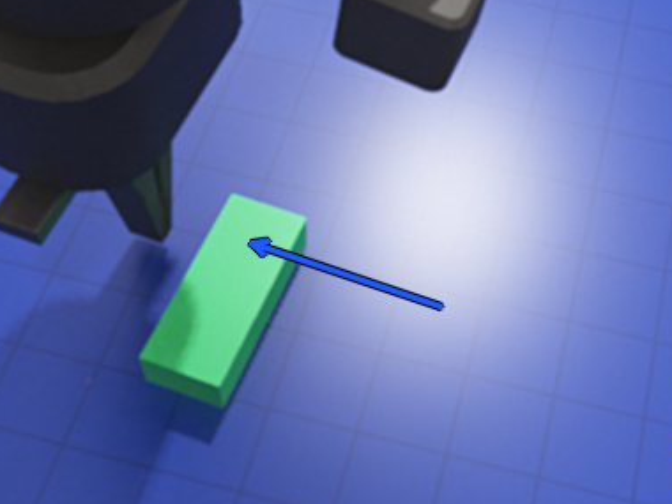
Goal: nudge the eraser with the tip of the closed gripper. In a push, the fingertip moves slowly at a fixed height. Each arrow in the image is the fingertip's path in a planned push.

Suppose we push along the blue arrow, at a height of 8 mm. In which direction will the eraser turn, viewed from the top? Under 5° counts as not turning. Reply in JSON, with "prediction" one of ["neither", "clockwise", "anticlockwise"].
{"prediction": "anticlockwise"}

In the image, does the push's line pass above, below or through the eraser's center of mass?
Above it

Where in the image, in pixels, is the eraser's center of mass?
(228, 297)
